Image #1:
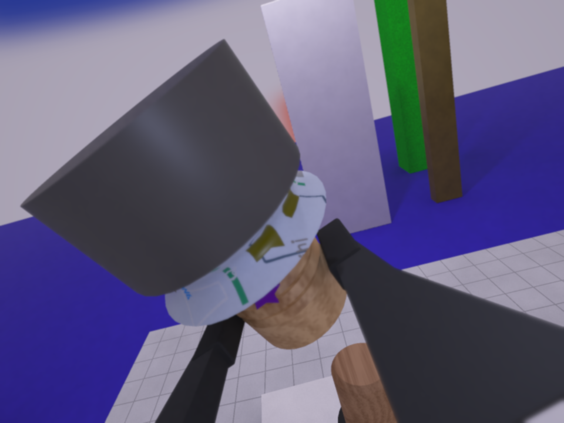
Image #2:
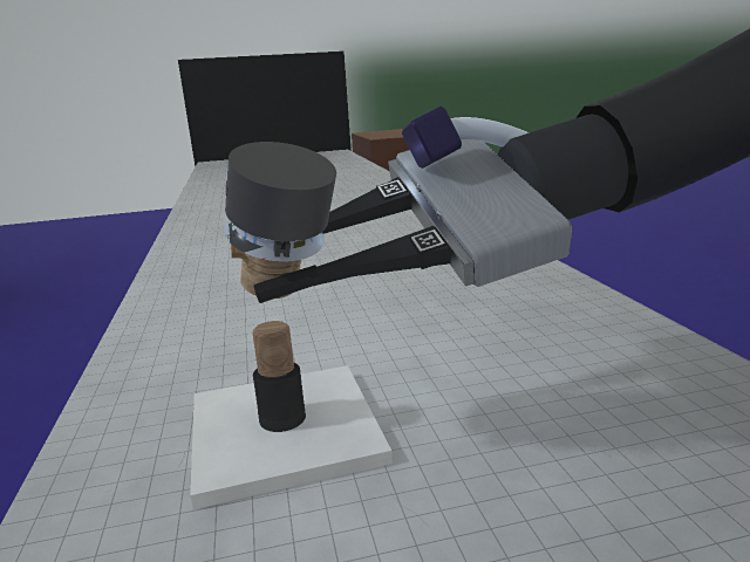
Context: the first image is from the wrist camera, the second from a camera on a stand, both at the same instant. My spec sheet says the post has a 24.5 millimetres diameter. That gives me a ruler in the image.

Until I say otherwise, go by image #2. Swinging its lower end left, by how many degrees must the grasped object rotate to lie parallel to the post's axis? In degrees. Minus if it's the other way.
-11
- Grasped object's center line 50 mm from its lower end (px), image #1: (208, 202)
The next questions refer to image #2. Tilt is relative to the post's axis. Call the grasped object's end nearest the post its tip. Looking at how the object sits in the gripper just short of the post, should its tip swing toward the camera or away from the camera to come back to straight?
Its tip should swing 19° toward the camera.
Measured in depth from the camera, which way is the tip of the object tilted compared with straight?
Away from the camera
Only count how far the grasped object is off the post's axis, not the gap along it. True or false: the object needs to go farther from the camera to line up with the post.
True
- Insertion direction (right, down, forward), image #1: [0.27, 0.90, 0.36]
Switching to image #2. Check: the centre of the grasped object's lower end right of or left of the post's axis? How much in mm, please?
Right, 3 mm
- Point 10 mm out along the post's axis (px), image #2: (268, 313)
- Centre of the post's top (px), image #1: (360, 362)
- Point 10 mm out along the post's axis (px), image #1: (355, 343)
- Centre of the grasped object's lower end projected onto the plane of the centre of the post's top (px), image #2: (276, 335)
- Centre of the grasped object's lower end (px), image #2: (269, 281)
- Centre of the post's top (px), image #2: (270, 327)
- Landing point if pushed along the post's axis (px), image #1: (324, 376)
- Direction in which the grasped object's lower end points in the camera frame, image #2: [-0.20, 0.80, 0.56]
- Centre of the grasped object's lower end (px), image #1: (301, 301)
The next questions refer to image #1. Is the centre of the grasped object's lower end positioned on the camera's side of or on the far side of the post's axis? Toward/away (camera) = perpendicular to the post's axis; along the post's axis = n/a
Camera's side
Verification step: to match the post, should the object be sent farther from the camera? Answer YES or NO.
YES
